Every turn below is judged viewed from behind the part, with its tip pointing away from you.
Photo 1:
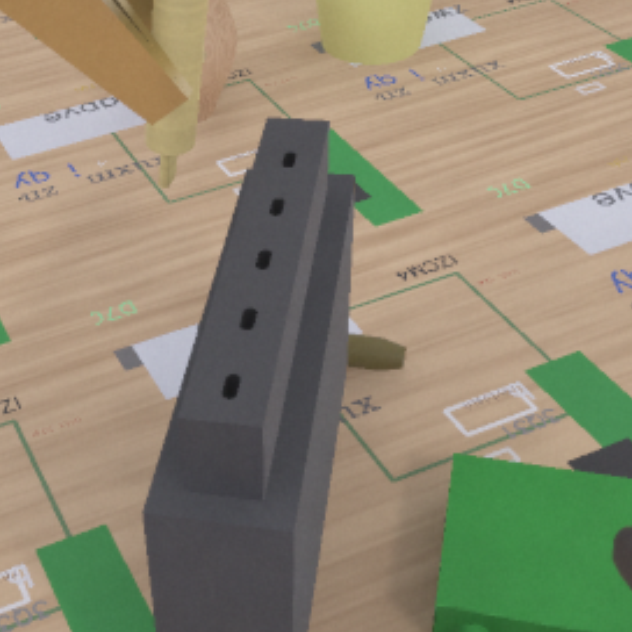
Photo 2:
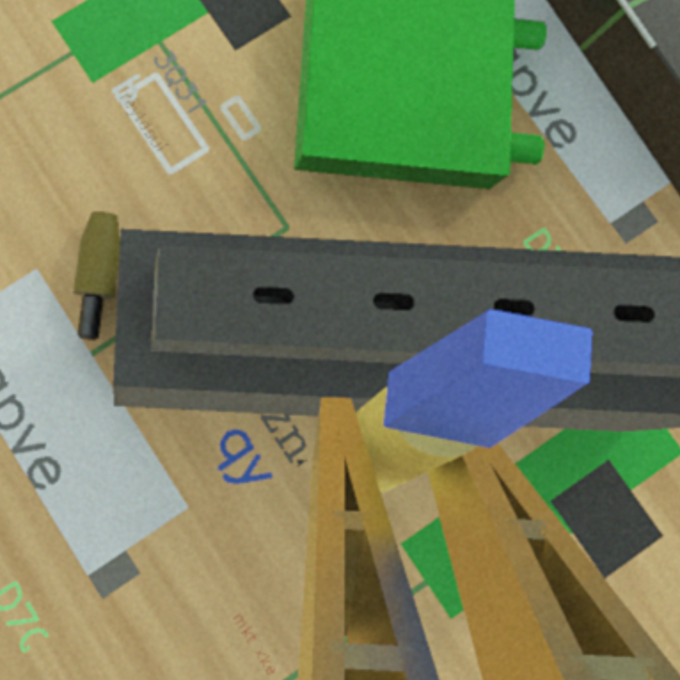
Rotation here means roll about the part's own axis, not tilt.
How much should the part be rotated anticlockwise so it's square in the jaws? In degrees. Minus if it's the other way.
8

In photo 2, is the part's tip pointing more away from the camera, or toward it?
Away

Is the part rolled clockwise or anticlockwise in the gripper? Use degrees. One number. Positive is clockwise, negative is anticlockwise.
8
